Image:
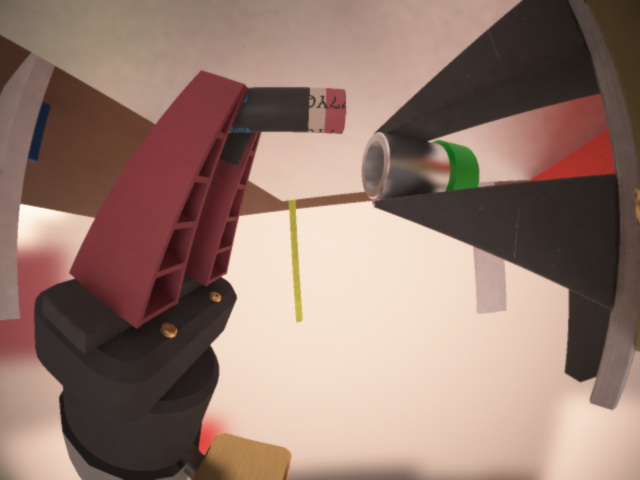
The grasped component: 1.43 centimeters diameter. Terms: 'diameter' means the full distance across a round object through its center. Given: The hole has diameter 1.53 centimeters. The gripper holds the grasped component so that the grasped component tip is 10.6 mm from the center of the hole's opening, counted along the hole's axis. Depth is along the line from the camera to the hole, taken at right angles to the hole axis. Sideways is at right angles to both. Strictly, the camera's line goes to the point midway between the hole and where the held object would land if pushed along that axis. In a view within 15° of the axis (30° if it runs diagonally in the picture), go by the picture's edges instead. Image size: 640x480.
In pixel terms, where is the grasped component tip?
(343, 111)
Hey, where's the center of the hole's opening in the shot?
(373, 165)
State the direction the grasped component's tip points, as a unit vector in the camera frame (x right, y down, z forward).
[1.00, 0.02, 0.05]
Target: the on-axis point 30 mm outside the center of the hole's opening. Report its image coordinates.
(276, 155)
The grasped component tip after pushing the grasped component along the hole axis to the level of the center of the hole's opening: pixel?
(375, 116)
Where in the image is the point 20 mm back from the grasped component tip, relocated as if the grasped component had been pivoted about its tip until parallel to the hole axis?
(278, 103)
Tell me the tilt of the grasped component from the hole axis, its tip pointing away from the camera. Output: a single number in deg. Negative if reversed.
-10
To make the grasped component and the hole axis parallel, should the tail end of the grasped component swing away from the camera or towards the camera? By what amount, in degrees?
towards, 10°
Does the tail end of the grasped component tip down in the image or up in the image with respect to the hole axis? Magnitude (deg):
down, 4°
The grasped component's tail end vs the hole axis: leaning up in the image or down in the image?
down
